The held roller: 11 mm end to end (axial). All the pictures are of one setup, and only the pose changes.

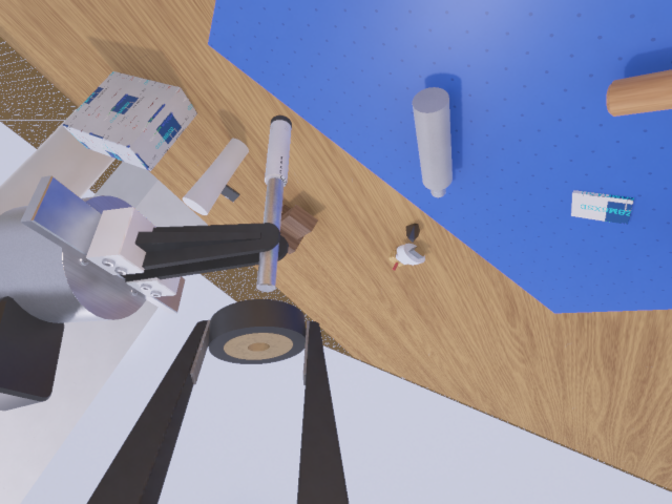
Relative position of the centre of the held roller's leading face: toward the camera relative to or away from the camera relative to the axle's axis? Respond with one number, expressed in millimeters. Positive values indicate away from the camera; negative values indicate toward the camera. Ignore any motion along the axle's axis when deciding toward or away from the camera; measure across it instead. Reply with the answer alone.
-2
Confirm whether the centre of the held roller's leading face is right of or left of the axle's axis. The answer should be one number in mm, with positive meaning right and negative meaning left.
-2
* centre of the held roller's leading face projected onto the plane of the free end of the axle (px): [261, 286]

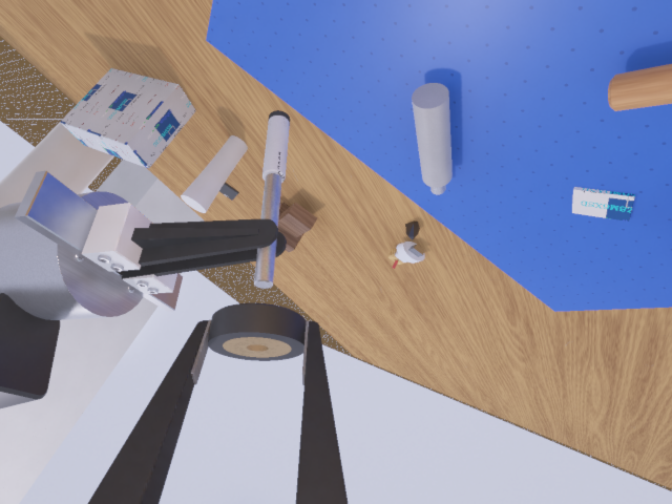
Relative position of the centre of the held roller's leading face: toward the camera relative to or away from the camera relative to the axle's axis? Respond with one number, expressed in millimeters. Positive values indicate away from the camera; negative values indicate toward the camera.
0
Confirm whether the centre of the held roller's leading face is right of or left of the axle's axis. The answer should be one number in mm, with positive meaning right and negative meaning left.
0
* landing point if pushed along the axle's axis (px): [263, 285]

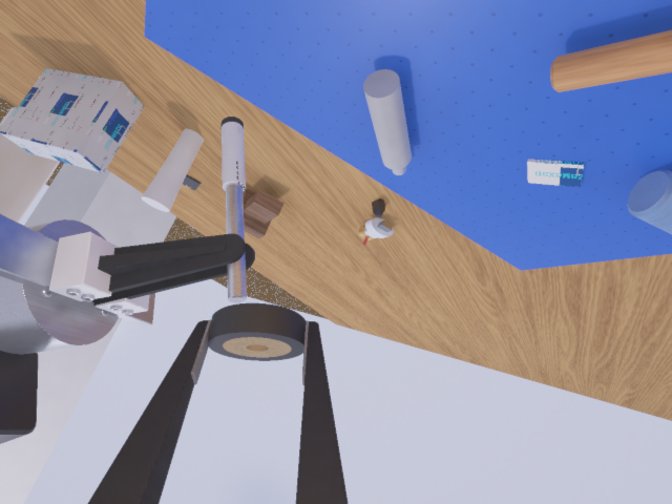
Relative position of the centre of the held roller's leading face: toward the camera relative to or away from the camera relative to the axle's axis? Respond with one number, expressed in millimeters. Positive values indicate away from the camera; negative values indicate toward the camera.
-10
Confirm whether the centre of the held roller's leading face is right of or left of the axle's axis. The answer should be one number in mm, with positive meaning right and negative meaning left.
+9
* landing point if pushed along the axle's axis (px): [258, 291]

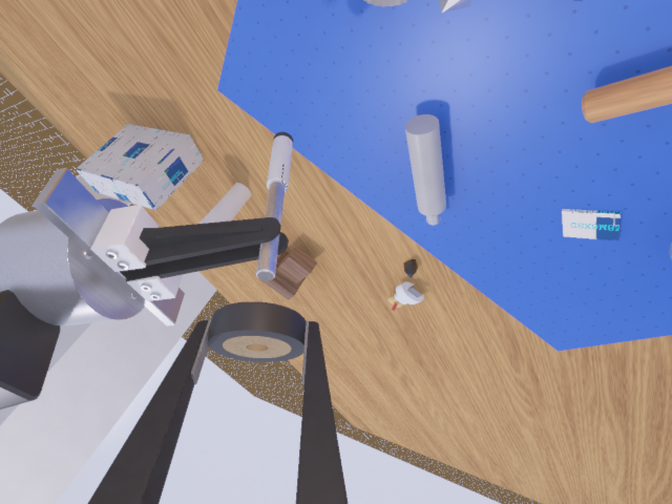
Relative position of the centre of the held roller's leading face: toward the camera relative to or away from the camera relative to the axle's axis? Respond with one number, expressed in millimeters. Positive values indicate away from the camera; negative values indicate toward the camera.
+1
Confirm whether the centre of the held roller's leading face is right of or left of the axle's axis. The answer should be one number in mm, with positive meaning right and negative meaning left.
0
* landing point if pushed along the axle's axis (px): [265, 278]

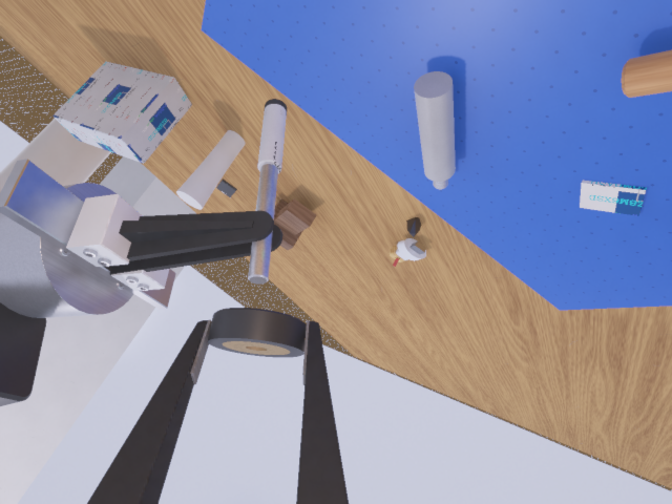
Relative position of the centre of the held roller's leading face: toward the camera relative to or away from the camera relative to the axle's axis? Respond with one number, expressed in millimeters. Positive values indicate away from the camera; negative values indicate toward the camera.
+9
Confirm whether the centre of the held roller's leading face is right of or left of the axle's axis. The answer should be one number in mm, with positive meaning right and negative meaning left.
+3
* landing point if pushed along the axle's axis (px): [263, 290]
